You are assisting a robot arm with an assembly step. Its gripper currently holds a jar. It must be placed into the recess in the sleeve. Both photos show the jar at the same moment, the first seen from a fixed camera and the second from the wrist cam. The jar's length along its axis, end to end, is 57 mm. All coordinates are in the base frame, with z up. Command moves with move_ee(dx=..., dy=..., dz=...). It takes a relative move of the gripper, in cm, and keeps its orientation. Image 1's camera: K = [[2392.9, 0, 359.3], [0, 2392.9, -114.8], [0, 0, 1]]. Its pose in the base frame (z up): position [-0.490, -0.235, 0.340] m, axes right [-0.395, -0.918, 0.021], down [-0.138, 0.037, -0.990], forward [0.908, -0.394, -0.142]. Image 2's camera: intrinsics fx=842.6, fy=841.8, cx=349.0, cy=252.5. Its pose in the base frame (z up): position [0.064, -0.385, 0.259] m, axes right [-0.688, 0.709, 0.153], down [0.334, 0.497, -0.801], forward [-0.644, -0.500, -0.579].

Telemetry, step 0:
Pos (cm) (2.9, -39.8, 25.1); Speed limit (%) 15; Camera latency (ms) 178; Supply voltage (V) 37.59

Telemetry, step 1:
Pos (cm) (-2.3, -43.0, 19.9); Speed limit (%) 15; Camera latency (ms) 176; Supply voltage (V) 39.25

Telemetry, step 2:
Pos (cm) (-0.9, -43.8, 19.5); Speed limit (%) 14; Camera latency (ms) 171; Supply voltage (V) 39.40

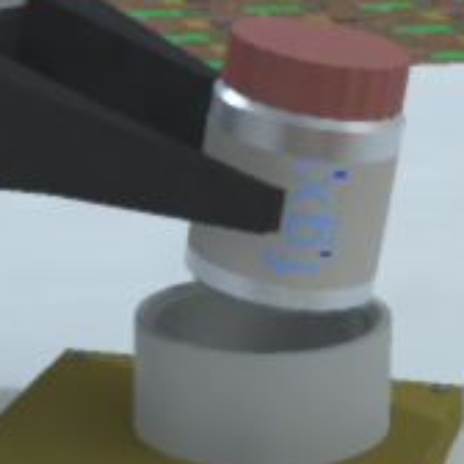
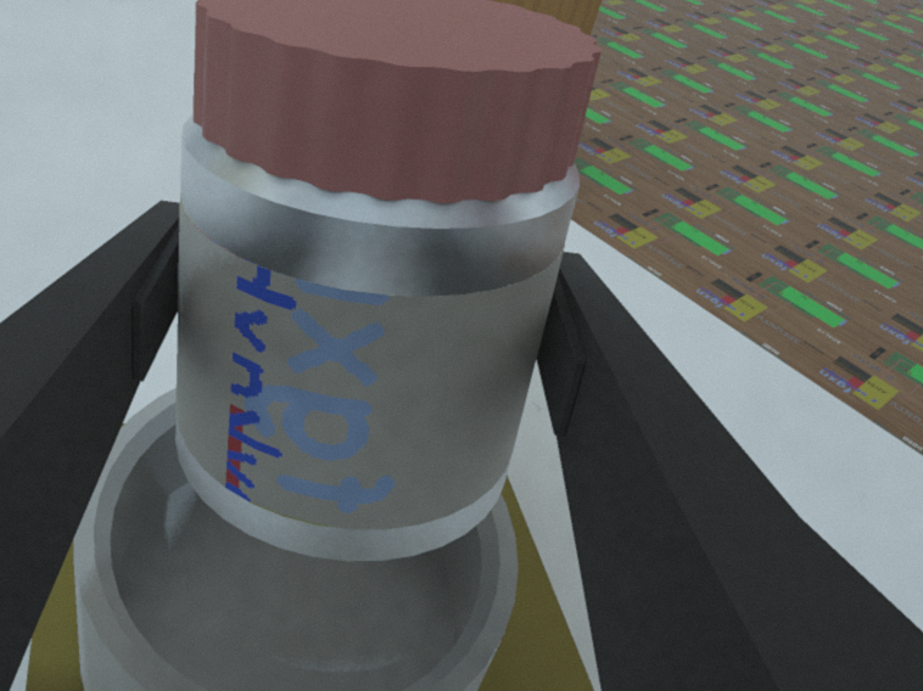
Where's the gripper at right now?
(-0.9, -43.8, 19.5)

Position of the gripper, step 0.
(2.9, -39.8, 25.1)
